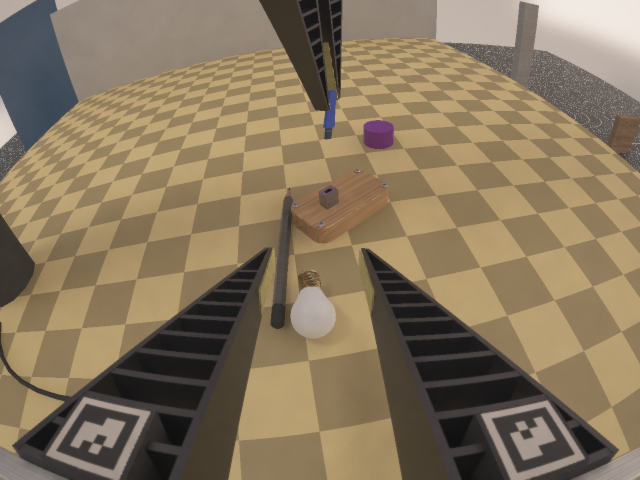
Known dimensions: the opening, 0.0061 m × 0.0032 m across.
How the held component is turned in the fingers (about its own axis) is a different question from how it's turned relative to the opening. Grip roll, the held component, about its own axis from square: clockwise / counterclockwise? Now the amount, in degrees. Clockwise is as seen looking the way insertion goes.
Can't tell exactly from this view: somewhere between 58° clockwise and 6° clockwise. A closer look or another angle would help.
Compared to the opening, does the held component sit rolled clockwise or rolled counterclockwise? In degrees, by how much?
Hard to tell from this view: somewhere between 42° clockwise and 10° counterclockwise. I'd look again from closer, or from another side.
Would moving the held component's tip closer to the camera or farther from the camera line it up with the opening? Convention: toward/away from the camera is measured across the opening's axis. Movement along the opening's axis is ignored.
closer
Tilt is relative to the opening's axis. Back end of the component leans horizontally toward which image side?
Right
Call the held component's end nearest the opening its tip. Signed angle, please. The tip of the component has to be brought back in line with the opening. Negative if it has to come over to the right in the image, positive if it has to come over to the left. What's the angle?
-9°
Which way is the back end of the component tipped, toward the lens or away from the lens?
Away from the lens
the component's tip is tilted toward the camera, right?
yes
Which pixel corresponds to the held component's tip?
(327, 138)
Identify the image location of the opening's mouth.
(328, 190)
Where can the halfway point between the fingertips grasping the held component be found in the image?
(328, 103)
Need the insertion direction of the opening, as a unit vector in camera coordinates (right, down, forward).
[0.08, 0.71, 0.69]
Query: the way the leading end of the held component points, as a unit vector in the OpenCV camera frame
[-0.07, 0.79, 0.61]
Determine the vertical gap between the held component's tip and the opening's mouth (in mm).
41
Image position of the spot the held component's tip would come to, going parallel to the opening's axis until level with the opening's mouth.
(331, 187)
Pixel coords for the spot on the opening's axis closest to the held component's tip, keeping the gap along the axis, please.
(324, 141)
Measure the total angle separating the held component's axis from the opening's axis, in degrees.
11
